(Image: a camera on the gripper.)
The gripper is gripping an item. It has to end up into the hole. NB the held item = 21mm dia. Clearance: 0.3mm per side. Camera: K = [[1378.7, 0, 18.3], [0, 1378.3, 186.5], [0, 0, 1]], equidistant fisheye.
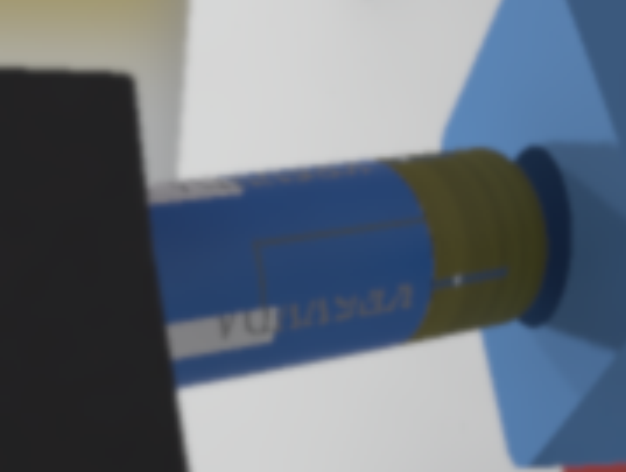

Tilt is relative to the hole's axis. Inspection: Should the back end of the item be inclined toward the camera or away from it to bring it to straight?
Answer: The back end should be inclined 18.9° away from the camera.
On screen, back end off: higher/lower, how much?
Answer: Lower, 6.9°
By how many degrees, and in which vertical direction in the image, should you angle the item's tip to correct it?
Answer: 6.9° down
